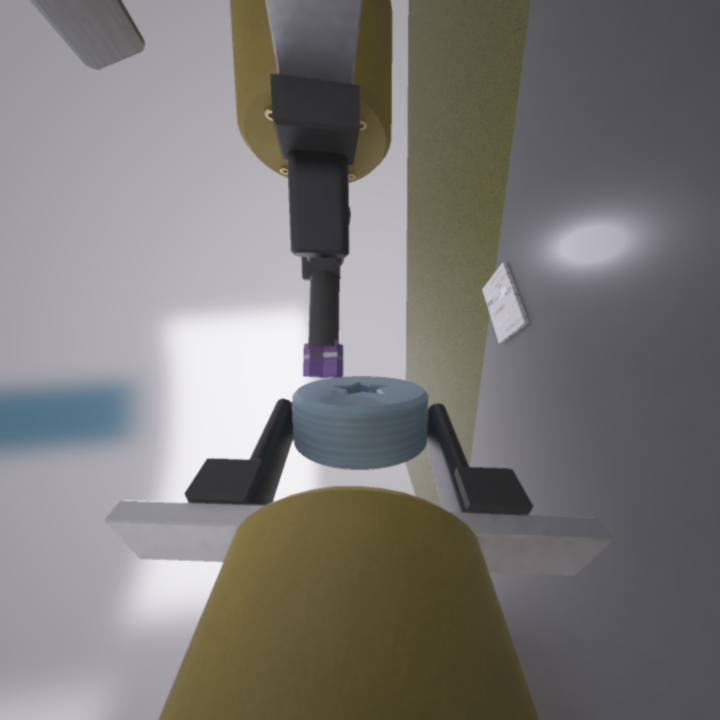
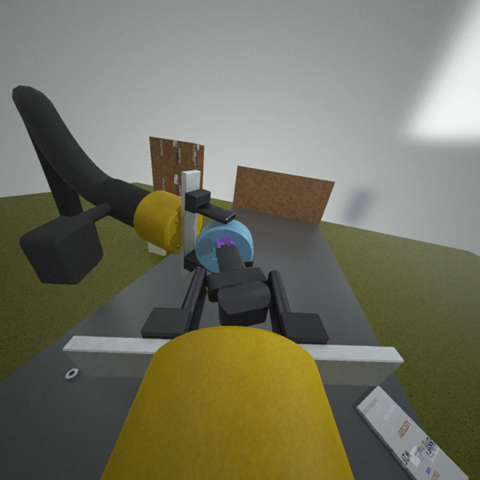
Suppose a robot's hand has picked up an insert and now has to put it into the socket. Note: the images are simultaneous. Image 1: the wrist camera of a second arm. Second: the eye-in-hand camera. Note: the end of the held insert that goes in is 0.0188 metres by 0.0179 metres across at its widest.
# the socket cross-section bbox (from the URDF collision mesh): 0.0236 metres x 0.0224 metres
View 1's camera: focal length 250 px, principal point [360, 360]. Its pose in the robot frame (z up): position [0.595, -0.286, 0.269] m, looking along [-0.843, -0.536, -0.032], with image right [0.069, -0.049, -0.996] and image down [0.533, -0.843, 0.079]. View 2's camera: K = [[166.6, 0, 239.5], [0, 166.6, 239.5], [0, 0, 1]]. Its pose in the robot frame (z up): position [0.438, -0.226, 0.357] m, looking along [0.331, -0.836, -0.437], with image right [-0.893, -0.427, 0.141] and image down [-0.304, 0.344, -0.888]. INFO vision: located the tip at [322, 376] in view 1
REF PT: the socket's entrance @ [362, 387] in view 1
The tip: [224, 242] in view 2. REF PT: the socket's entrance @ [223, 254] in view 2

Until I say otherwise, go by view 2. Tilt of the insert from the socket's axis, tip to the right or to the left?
Left

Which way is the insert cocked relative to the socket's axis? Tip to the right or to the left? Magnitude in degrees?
15° left

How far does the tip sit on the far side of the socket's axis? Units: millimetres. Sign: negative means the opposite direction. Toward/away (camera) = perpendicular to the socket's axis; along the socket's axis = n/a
-17.6

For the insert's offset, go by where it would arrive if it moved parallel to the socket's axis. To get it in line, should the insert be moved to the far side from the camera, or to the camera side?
To the far side from the camera, 17.6 mm.
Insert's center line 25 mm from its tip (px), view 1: [324, 323]
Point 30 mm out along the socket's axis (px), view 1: [361, 321]
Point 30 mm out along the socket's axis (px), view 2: [220, 274]
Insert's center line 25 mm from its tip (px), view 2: [229, 259]
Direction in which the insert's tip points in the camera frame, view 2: [-0.24, -0.53, 0.81]
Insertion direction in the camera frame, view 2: [0.01, -0.50, 0.87]
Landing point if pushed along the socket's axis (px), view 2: [225, 239]
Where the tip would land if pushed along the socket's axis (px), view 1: [323, 388]
